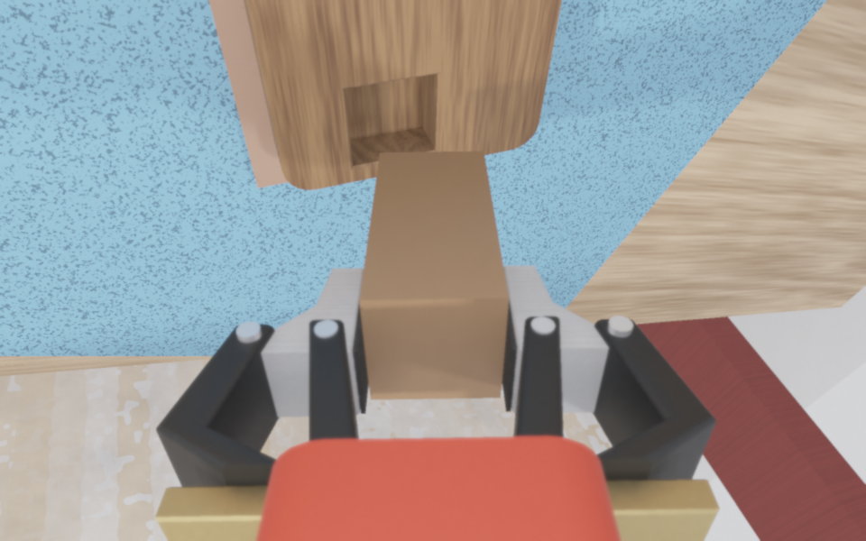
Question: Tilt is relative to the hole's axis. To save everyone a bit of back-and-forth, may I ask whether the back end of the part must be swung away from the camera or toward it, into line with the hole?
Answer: Away
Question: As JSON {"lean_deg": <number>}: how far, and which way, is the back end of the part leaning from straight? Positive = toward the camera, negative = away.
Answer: {"lean_deg": 18}
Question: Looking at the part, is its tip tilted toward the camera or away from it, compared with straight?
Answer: away
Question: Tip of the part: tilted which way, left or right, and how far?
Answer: 13° to the right
